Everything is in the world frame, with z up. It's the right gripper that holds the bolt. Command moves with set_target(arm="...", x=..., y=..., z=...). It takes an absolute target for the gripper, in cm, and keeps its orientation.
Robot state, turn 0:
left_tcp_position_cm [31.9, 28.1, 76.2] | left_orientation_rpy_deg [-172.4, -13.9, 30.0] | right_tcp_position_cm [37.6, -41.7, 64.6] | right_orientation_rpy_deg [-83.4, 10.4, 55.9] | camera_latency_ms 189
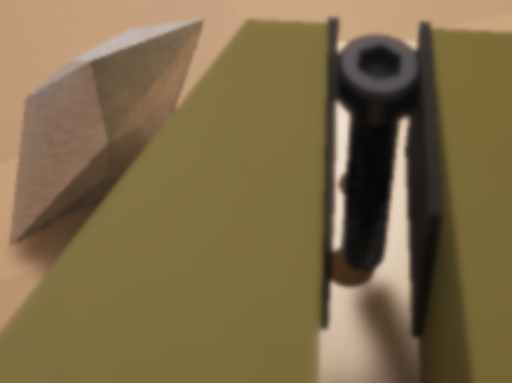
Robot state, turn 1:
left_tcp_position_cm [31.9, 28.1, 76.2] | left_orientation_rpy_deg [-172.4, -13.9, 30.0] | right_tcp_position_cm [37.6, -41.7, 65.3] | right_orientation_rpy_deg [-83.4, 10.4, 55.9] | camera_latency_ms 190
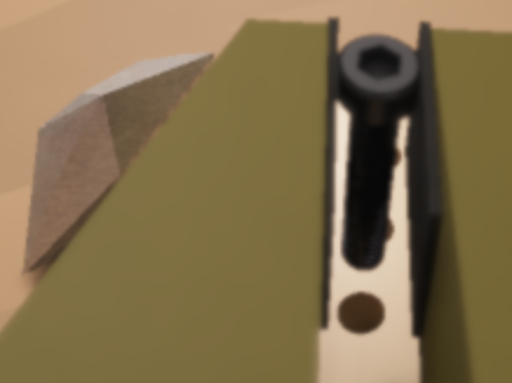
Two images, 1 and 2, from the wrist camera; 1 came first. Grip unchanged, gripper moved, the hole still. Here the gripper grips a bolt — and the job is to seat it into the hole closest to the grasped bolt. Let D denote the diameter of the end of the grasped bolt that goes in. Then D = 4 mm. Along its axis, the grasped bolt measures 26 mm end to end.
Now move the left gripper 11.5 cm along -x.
set_target(arm="left", x=20.4, y=28.1, z=76.2)

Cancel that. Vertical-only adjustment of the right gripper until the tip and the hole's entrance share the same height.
set_target(arm="right", x=37.6, y=-41.7, z=64.3)

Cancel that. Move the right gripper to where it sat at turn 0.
set_target(arm="right", x=37.6, y=-41.7, z=64.6)

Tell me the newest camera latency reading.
190 ms
